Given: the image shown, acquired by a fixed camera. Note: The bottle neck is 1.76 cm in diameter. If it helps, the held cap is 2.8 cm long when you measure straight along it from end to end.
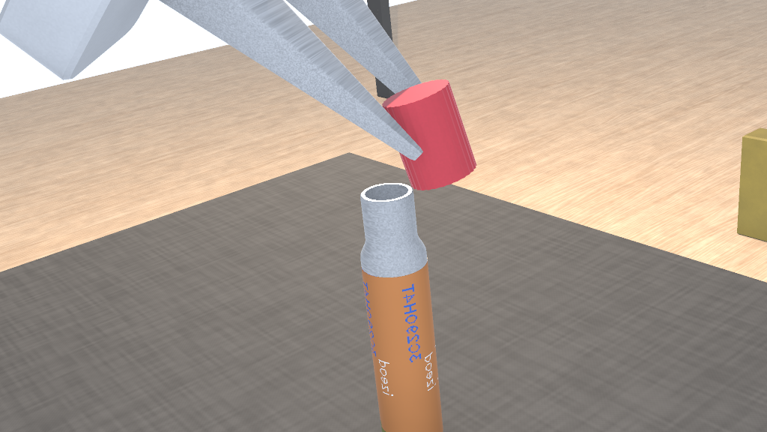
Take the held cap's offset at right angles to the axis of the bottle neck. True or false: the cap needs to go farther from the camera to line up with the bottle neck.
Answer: True
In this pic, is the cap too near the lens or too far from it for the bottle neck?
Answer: Too near
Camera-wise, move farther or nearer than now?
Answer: Farther
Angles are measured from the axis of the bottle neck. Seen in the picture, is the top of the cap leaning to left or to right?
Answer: left
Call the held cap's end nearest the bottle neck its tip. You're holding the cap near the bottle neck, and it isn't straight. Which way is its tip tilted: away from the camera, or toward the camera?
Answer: toward
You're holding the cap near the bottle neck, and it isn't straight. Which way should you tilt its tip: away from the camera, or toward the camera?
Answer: away
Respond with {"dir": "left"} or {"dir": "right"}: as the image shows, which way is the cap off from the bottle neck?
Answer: {"dir": "right"}
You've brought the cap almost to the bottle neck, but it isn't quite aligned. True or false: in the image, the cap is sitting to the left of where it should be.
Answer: False
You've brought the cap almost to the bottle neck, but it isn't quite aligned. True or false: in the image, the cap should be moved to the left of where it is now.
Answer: True
